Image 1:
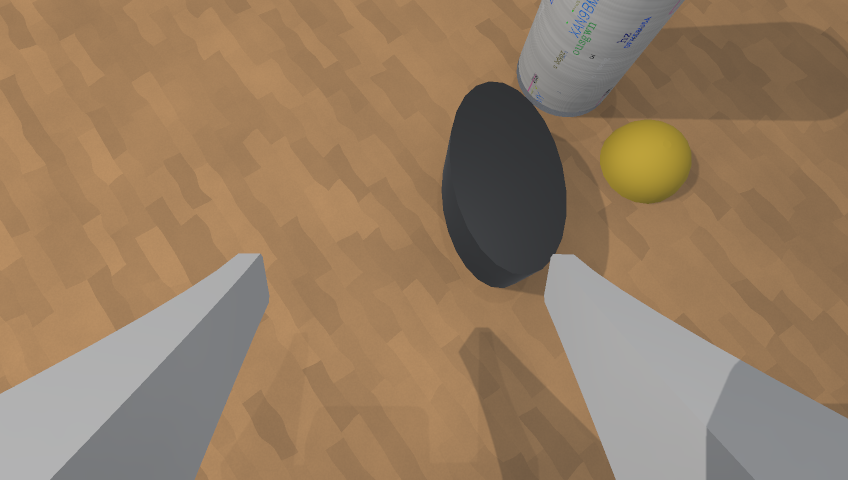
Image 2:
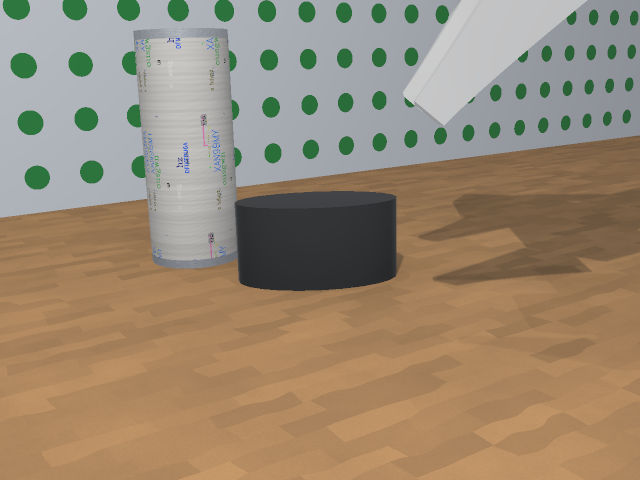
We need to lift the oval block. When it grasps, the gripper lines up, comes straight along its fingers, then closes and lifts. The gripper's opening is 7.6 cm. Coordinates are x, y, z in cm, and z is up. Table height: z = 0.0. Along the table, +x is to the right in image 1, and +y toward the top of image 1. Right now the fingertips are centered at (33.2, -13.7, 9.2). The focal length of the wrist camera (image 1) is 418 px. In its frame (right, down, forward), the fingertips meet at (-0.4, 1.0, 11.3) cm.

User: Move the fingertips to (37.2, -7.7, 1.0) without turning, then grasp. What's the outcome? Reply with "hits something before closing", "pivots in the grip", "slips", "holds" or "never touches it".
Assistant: holds

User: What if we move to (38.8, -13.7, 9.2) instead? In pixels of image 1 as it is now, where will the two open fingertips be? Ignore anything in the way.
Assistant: (476, 277) and (748, 277)

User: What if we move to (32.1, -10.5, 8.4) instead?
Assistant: (248, 176) and (497, 178)

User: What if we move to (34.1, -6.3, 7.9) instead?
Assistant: (324, 64) and (545, 69)

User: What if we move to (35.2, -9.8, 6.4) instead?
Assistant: (359, 180) and (569, 182)

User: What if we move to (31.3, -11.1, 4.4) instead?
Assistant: (263, 229) and (457, 230)

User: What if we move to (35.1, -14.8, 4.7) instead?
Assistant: (355, 325) and (559, 325)

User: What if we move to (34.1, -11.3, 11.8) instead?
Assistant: (277, 151) and (614, 155)
